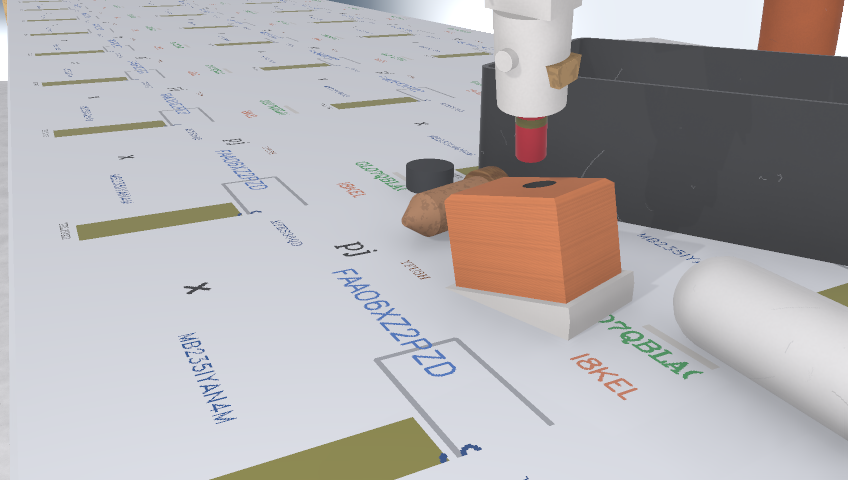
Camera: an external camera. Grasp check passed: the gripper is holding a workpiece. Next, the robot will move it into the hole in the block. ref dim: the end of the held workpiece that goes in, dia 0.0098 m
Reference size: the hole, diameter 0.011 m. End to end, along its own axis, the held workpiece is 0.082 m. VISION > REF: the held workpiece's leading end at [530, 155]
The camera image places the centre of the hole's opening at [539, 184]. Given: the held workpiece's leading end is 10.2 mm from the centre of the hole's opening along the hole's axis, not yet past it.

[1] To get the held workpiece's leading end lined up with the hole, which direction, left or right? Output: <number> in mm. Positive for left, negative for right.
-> -2
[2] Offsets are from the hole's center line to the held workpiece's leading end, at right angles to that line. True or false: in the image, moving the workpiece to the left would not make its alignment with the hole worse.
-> False
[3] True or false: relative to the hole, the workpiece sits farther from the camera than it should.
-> False
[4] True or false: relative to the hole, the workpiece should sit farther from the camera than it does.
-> True
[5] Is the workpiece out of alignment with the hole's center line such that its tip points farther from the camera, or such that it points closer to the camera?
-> farther
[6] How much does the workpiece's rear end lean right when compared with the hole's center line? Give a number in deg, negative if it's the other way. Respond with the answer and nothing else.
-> +6
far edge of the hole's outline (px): [538, 181]
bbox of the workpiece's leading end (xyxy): [516, 148, 545, 162]
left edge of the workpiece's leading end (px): [516, 155]
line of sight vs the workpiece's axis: 61°
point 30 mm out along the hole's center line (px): [529, 91]
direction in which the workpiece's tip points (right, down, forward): [0.07, 0.81, 0.58]
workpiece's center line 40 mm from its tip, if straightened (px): [516, 26]
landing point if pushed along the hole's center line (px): [534, 186]
